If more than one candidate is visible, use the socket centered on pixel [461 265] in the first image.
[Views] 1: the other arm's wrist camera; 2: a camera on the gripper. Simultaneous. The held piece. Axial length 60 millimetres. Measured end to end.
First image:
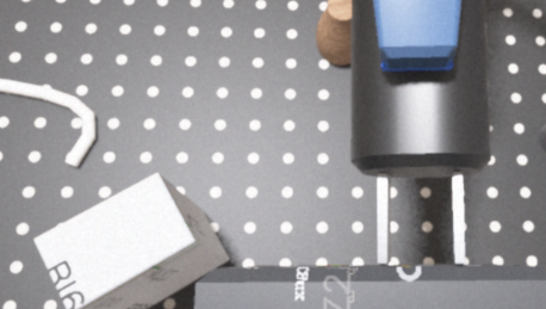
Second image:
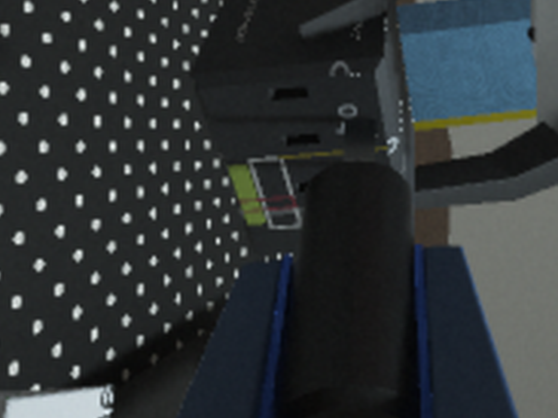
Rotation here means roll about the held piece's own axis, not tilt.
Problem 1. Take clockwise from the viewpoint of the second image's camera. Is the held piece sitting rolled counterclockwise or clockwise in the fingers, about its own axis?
clockwise

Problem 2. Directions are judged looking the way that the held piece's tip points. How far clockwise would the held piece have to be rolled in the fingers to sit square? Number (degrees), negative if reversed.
-5

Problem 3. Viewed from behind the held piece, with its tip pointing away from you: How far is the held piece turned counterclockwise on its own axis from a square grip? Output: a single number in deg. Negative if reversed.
-5
